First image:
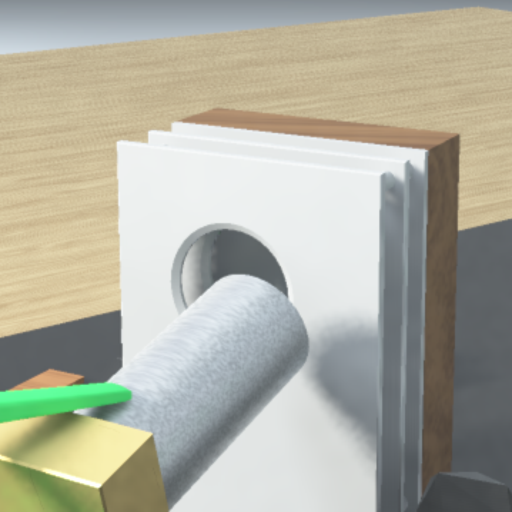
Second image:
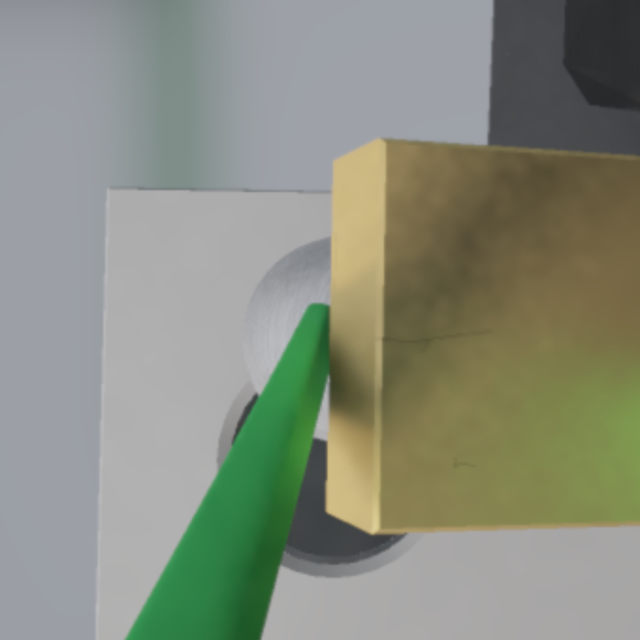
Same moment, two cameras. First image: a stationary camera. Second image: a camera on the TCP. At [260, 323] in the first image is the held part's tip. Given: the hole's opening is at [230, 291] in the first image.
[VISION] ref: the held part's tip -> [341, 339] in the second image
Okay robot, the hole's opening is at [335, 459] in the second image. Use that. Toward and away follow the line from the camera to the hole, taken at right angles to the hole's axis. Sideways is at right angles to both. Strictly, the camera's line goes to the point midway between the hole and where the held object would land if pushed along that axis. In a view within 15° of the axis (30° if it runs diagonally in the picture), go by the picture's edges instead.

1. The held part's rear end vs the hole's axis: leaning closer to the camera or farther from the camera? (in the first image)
Farther
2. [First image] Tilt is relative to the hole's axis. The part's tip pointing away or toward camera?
toward
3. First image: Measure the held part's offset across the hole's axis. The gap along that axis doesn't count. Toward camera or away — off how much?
14.5 mm toward the camera.
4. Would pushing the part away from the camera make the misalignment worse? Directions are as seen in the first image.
No
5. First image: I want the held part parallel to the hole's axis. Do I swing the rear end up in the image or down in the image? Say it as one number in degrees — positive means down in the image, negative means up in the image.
-10
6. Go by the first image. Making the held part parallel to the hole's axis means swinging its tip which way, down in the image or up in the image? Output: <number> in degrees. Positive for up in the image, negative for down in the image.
-10
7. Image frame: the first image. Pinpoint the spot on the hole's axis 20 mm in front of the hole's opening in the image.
[191, 313]
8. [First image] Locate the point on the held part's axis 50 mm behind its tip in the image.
[144, 438]
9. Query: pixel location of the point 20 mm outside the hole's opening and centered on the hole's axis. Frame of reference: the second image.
[333, 460]
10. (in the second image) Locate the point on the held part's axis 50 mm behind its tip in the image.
[445, 339]
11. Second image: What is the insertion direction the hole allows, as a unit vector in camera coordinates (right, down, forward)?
[-0.09, 0.09, 0.99]
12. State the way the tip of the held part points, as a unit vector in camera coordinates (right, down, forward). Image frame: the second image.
[-0.34, 0.01, 0.94]
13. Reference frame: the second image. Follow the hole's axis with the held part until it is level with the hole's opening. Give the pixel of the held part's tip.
[342, 346]
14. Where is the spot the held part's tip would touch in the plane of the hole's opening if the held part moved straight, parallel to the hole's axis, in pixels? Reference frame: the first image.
[291, 304]
